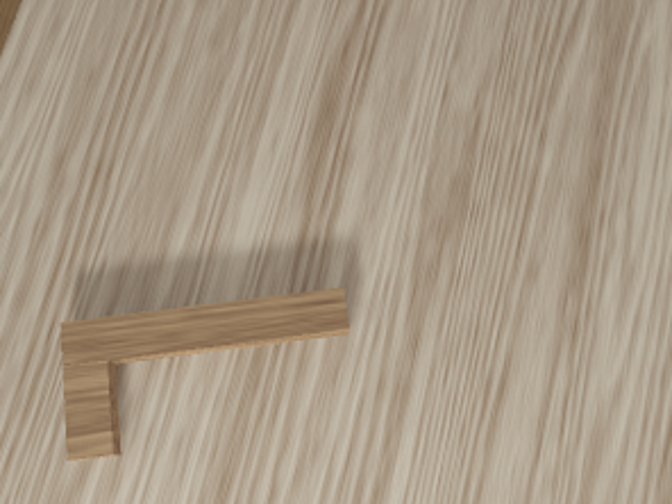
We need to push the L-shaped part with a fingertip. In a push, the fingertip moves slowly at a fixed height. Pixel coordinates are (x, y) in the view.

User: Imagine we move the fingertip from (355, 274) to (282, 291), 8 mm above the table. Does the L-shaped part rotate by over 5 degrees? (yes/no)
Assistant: no
